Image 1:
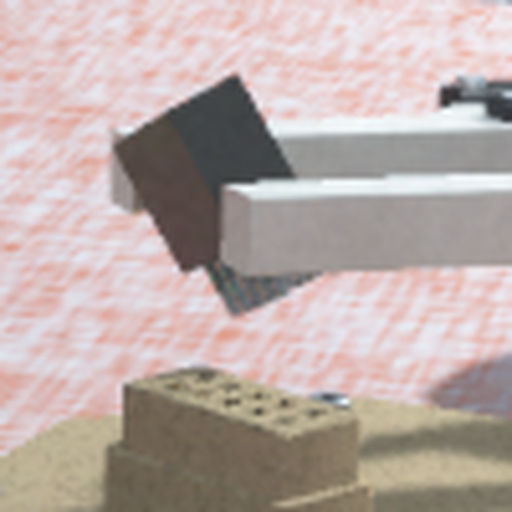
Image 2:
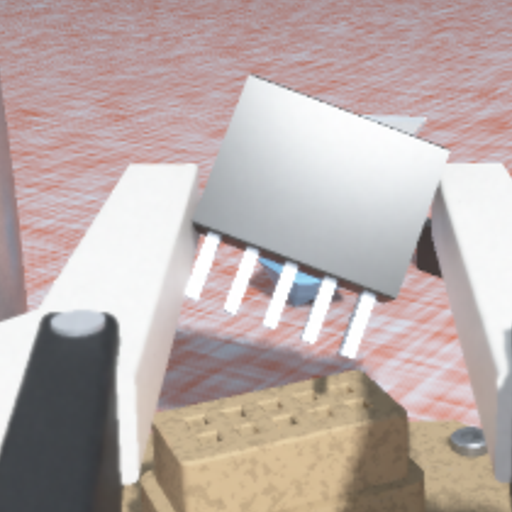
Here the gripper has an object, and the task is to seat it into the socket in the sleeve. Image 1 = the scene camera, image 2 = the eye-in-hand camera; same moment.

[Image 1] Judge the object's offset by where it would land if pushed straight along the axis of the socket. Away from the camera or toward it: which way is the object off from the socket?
away
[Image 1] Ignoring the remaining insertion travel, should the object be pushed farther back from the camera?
No.
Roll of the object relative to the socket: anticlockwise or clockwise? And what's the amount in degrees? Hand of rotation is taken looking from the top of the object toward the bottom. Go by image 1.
clockwise, 23°
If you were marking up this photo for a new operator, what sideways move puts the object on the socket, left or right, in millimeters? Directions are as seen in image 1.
Left, 4 mm
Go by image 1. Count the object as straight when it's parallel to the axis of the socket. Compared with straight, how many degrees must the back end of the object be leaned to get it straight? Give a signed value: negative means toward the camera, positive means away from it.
-13°
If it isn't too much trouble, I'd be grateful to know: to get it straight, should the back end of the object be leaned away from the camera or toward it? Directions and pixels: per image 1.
Toward
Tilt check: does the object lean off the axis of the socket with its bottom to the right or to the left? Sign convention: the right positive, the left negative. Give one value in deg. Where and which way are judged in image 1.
32
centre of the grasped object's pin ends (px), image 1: (277, 297)
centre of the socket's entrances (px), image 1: (241, 398)
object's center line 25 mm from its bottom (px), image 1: (183, 129)
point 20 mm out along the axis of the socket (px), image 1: (247, 251)
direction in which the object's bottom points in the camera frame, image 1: [0.48, 0.87, 0.13]
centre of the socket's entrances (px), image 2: (278, 412)
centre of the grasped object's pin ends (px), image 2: (268, 327)
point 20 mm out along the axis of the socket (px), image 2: (271, 266)
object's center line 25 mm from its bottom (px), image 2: (338, 140)
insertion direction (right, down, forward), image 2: [0.04, 0.97, 0.26]
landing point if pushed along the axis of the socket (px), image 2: (273, 427)
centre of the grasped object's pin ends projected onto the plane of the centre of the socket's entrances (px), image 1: (272, 397)
